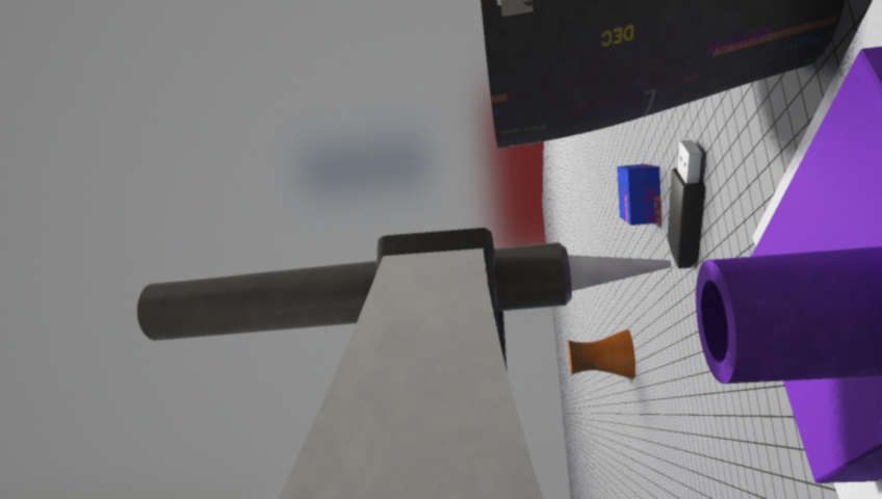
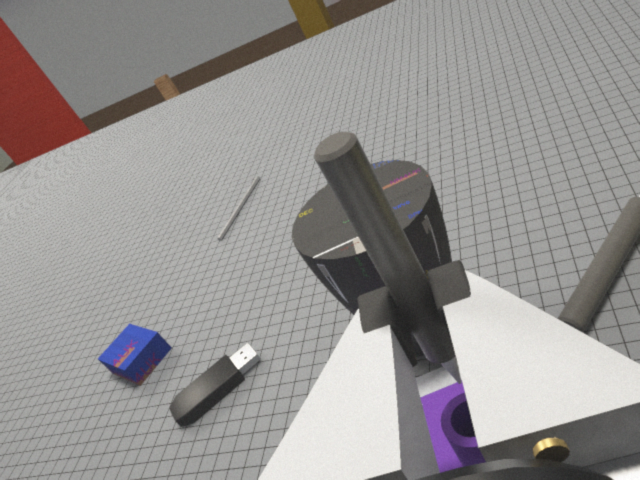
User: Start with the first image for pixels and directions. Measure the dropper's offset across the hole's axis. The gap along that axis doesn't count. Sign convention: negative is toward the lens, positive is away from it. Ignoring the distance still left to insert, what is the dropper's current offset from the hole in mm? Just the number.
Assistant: 3.1
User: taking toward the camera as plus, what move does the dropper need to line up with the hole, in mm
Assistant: +3.1 mm
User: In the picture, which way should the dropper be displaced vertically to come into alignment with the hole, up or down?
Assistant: Down
